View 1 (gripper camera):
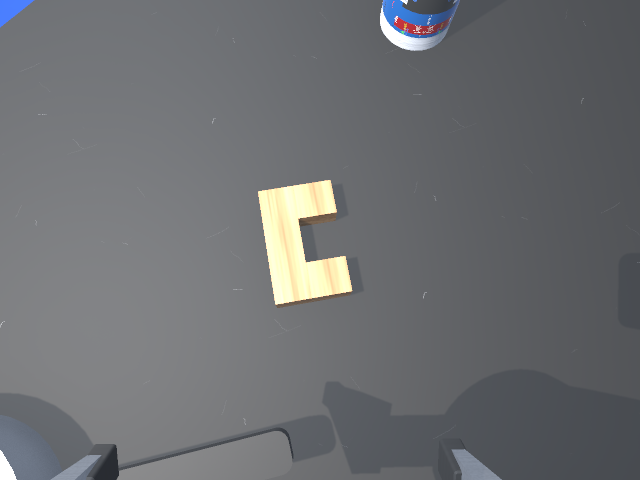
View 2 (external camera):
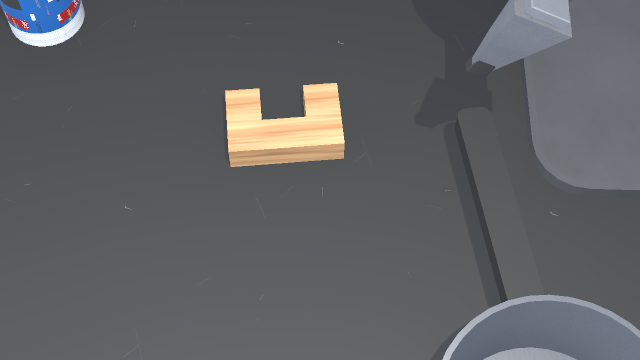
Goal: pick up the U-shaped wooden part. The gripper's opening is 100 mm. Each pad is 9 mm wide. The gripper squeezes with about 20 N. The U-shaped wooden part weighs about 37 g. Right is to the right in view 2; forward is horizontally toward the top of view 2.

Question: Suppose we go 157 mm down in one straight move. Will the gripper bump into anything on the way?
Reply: Yes
